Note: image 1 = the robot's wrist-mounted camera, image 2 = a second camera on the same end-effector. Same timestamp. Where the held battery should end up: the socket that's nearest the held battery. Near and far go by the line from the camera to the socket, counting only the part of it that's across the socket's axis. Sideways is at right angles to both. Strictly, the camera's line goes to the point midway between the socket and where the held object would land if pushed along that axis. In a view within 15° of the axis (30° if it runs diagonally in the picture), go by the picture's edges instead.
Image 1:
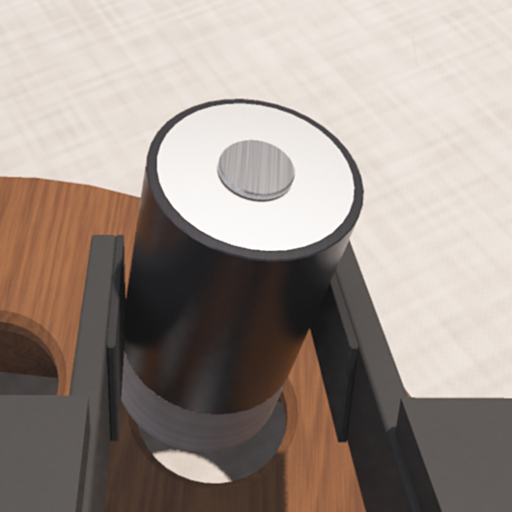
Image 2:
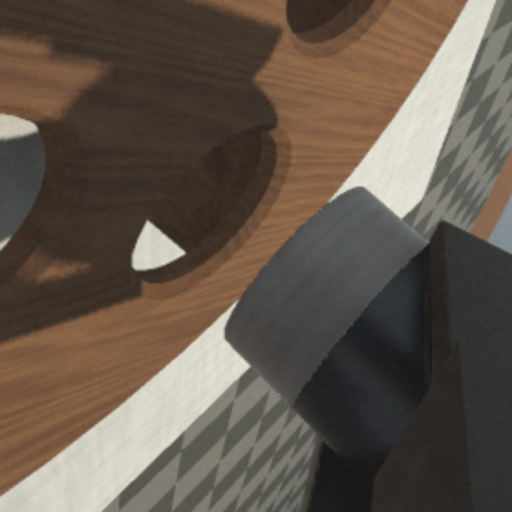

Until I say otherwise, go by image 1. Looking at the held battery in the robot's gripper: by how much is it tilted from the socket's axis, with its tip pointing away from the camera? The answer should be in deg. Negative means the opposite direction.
-4
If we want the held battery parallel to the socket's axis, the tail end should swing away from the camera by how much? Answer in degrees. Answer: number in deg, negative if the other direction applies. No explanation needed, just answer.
-4
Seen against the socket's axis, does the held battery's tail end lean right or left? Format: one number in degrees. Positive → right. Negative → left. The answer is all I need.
+6
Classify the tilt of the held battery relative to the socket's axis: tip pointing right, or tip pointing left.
Left
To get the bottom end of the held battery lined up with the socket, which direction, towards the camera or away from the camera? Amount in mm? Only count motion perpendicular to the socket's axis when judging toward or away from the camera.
Away, 3 mm
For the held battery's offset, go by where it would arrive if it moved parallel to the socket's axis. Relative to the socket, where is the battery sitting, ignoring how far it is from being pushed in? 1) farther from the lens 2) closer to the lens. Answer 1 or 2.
2
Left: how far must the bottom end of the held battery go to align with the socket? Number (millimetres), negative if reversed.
-4
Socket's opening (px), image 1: (211, 405)
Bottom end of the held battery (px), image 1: (196, 376)
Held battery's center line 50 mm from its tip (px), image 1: (242, 218)
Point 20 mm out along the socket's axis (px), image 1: (216, 362)
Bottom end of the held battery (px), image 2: (298, 260)
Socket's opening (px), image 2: (219, 212)
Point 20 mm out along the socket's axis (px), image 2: (300, 277)
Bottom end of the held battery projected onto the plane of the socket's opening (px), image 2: (218, 196)
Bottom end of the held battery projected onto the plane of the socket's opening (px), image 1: (194, 417)
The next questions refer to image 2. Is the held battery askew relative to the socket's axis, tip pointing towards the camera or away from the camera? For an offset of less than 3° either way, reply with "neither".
Towards
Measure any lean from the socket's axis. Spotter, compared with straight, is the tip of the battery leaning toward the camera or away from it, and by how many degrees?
Toward the camera, 6°
